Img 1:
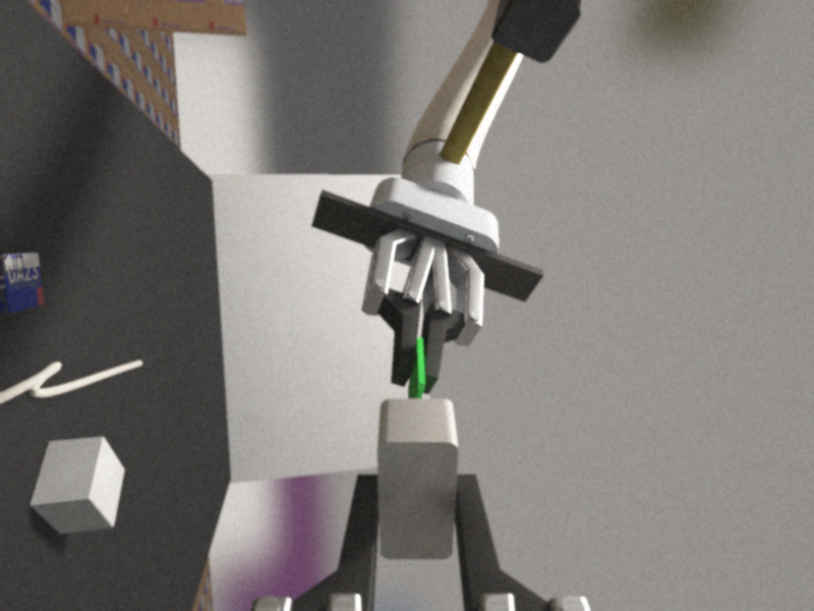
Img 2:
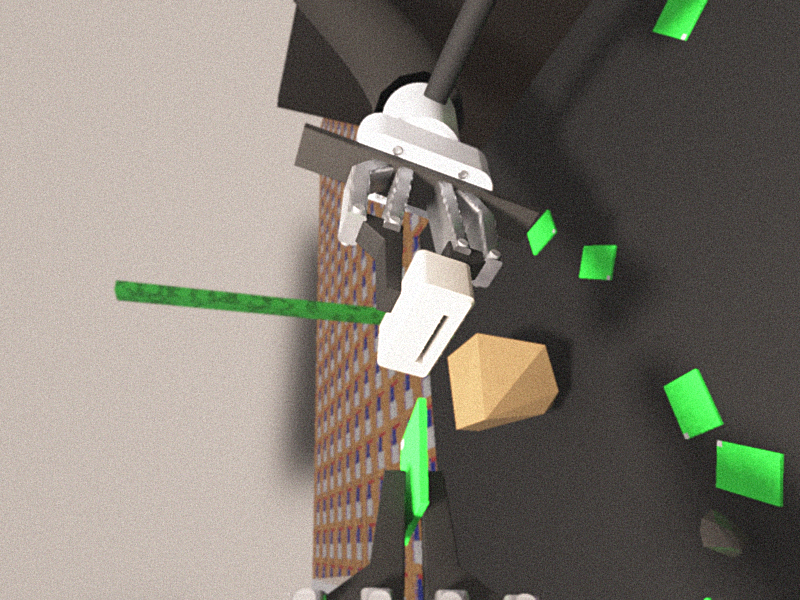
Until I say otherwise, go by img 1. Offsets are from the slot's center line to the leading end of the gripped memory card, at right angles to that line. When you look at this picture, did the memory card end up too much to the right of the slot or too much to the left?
right

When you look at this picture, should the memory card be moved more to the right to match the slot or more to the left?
left

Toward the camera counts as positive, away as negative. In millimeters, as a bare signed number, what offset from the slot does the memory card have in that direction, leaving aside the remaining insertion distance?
-6

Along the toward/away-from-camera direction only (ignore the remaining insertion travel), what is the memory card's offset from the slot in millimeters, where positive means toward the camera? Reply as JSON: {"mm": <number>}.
{"mm": -6}
